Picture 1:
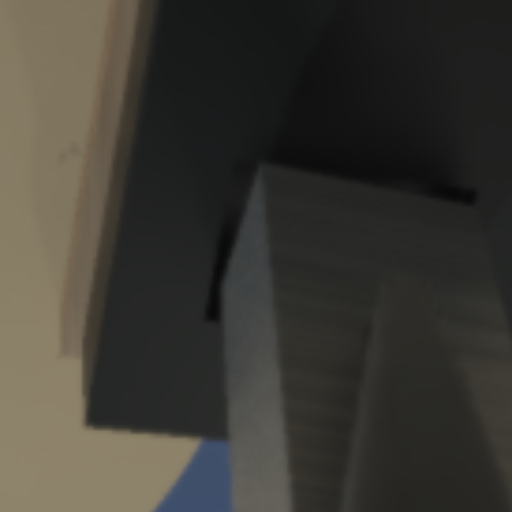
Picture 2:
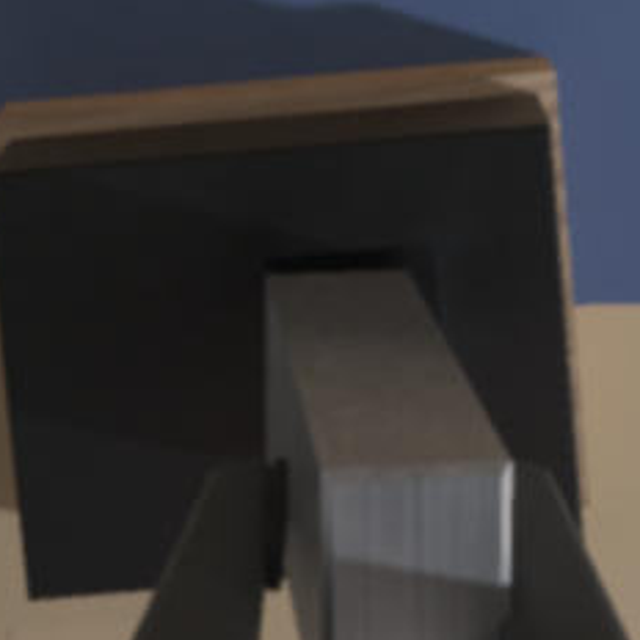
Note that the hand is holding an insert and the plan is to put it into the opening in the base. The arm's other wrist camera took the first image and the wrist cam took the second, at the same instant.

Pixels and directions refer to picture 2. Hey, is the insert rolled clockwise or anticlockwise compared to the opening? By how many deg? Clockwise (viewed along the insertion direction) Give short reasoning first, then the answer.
Across its tip, its midline runs from (274, 376) to (397, 371)
Matched to the opening, that would run from (274, 381) to (397, 366)
So it's rolled about 5° clockwise
Answer: clockwise, 5 deg
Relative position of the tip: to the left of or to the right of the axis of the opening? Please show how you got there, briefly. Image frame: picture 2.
Tip at (336, 374), opening at (358, 366)
Gap along the axis ≈ 2.0 mm
Pushed straight in, it lands at (336, 368)
Its miss has a component of 22.1 px to the left
Scale that way ≈ 9.74 px/mm
Offset = 22.1 / 9.74 = 2.3 mm
Answer: left
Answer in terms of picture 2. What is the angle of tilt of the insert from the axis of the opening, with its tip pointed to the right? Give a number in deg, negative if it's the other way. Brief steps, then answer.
Tip at (336, 374)
50 mm back along its center line: (405, 573)
If it were straight, that would be at (325, 571)
The difference has a component of 80.0 px to the right
At about 12.86 px/mm, that's 80.0 / 12.86 = 6.2 mm
Its tail end leans asin(6.2 / 50) = 7° that way, so its tip points to the left
Answer: -7
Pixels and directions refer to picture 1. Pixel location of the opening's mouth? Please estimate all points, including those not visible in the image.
(341, 255)
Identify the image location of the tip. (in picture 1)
(348, 242)
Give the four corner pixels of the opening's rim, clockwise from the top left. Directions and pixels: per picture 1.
(233, 160), (478, 189), (444, 346), (203, 321)
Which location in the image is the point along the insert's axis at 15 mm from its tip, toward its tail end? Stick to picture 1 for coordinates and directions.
(361, 332)
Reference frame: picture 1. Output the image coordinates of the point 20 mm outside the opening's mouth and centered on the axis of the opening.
(367, 354)
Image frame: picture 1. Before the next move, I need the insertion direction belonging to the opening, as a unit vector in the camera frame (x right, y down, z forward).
[-0.13, -0.27, 0.96]
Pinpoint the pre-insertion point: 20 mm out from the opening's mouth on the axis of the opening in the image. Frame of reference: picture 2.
(357, 432)
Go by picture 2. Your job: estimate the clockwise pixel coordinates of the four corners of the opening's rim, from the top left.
(264, 258), (431, 243), (451, 474), (286, 488)
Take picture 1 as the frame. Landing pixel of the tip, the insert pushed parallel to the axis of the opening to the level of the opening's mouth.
(345, 234)
